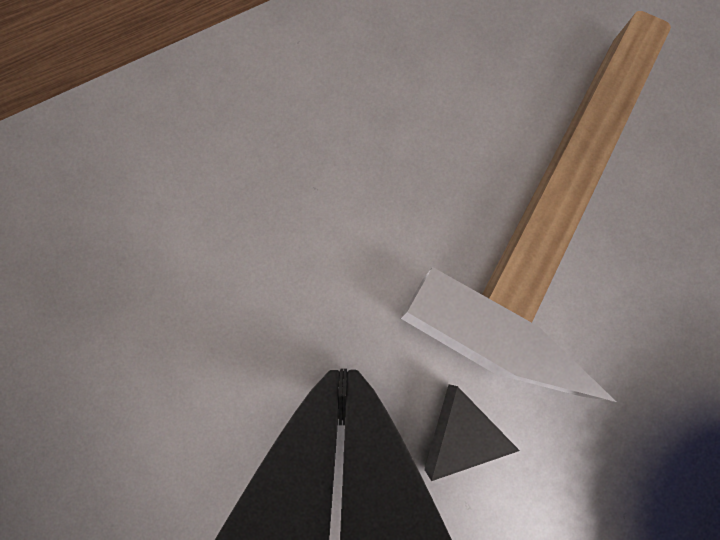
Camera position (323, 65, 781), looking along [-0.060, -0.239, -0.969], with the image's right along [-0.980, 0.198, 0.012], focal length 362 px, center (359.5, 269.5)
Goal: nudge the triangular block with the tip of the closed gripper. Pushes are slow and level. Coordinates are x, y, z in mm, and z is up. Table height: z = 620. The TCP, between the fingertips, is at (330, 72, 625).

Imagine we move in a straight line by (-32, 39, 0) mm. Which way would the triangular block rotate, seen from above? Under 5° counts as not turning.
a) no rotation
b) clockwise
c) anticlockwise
c
